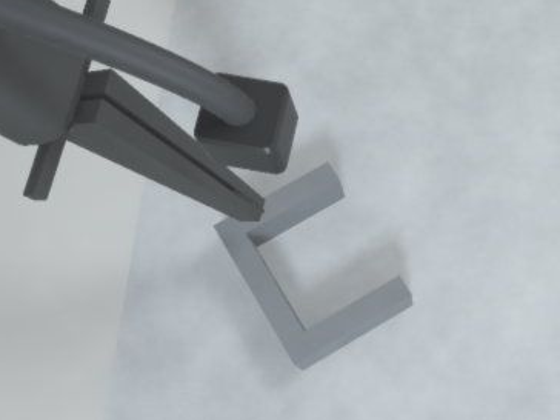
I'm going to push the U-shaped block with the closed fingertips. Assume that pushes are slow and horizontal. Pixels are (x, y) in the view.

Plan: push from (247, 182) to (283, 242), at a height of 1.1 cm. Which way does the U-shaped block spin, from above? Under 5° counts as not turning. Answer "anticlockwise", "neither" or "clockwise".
neither
